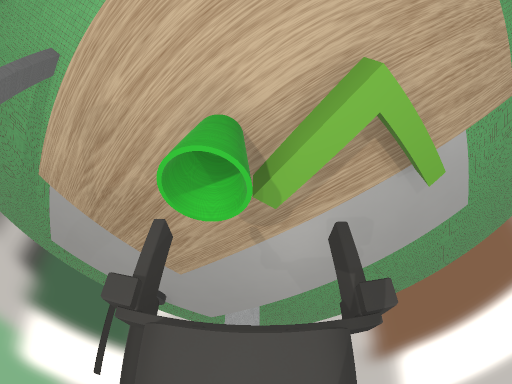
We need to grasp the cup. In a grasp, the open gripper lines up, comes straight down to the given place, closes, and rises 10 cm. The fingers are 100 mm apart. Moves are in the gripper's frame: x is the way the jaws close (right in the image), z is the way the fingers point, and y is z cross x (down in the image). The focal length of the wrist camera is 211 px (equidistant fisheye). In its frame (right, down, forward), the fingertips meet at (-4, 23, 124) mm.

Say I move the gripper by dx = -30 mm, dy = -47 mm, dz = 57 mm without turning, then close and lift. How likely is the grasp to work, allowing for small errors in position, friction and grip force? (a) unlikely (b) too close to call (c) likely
a

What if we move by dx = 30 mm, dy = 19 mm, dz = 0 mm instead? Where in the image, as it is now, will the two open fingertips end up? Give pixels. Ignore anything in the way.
(220, 247) and (361, 244)

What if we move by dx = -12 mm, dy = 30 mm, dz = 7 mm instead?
(170, 243) and (303, 247)

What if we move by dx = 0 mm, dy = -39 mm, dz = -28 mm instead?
(128, 220) and (370, 224)

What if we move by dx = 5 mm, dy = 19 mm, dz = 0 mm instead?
(184, 245) and (329, 247)

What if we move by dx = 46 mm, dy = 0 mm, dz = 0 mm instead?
(243, 230) and (390, 227)

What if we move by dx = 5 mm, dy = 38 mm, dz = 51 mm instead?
(201, 210) and (311, 212)

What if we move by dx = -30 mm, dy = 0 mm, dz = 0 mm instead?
(131, 224) and (284, 231)

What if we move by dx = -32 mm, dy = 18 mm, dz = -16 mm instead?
(130, 257) and (278, 268)
